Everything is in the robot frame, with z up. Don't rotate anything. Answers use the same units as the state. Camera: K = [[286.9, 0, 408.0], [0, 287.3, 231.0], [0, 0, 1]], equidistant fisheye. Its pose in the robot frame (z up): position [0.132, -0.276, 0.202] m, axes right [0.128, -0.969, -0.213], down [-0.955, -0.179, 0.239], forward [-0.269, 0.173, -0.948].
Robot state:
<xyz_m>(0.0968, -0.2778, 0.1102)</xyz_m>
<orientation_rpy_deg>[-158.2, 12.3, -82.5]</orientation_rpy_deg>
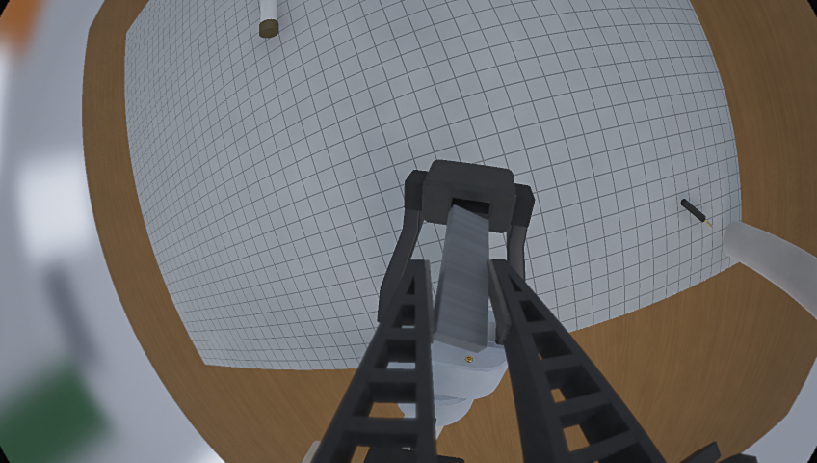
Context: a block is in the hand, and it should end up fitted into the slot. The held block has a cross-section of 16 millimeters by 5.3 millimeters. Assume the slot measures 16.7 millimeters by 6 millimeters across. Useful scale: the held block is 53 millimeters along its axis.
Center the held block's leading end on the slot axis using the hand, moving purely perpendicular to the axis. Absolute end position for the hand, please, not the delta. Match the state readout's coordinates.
(0.0952, -0.2779, 0.1095)

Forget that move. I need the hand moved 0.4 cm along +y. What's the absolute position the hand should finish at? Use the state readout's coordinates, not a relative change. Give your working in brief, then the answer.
Now at (0.0968, -0.2778, 0.1102)
Move by (0.0000, 0.0040, 0.0000)
x: 0.0968 + 0.0000 = 0.0968
y: -0.2778 + 0.0040 = -0.2738
z: 0.1102 + 0.0000 = 0.1102
So: (0.0968, -0.2738, 0.1102)
